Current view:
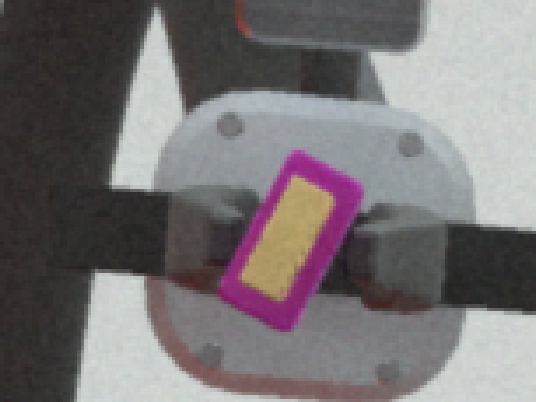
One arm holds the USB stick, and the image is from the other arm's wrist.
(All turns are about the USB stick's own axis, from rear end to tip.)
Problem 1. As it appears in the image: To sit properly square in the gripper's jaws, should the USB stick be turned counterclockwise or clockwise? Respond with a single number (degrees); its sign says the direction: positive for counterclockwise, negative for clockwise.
23

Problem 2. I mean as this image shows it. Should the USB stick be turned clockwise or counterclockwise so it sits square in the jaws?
counterclockwise
